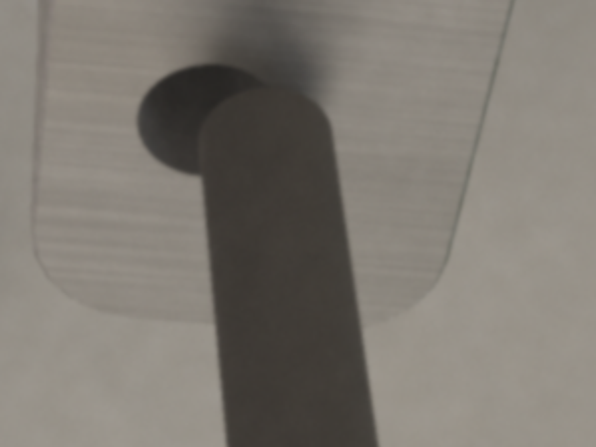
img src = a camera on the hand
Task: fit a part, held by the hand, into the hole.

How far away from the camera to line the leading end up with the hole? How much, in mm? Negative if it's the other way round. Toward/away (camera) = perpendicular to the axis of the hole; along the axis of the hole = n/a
0.8
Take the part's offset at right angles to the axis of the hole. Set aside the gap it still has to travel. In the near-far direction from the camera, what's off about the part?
It's too near the camera.
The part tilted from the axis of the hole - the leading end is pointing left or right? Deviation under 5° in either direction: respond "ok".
ok
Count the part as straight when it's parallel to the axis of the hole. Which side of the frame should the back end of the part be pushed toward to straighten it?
Left
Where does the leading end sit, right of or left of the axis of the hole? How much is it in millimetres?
3.6 mm right
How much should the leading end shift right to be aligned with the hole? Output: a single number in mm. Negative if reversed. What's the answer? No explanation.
-3.6
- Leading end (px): [265, 140]
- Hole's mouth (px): [209, 121]
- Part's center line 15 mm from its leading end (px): [285, 303]
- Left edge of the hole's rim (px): [136, 125]
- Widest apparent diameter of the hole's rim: 145 px
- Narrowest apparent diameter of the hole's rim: 112 px
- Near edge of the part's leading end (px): [263, 87]
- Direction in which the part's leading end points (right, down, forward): [-0.09, -0.75, 0.66]
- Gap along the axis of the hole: 3.2 mm
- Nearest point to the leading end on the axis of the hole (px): [210, 153]
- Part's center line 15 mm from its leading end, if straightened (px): [275, 303]
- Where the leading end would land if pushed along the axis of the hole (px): [263, 108]
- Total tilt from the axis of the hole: 2°
